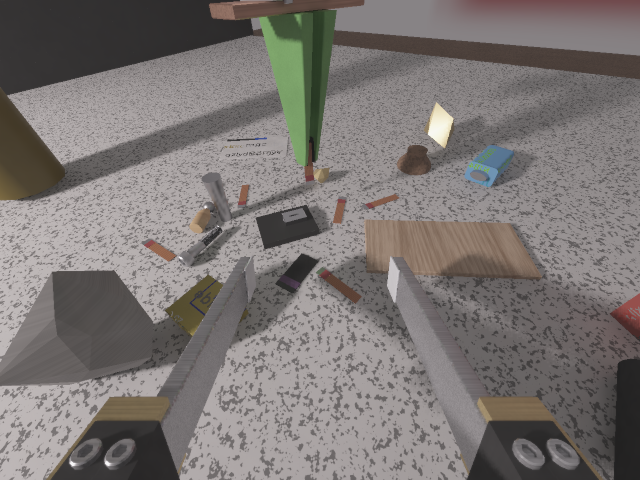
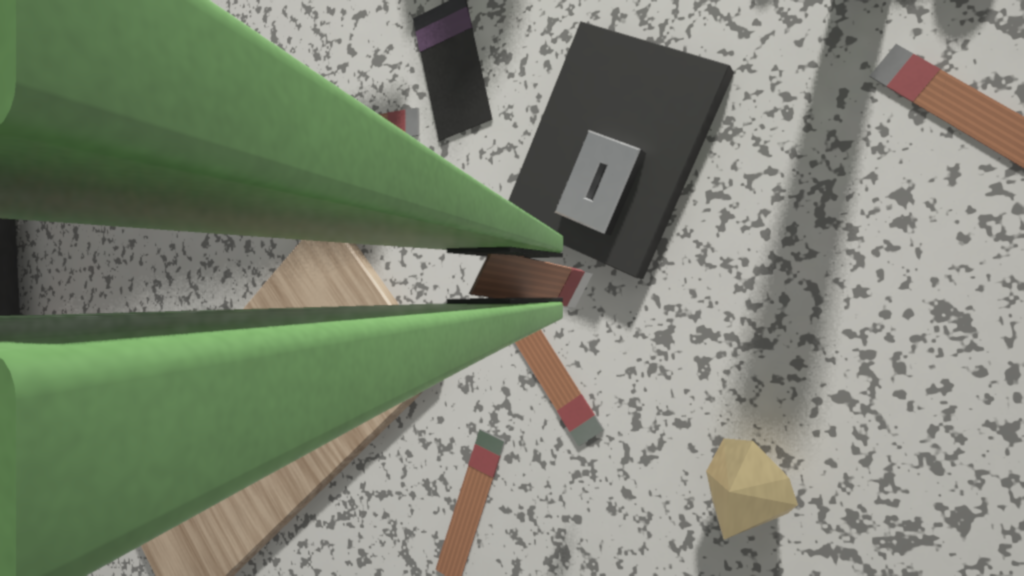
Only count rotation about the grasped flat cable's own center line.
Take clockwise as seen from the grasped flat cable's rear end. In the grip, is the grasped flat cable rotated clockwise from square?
Yes

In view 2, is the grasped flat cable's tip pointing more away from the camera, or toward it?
Away
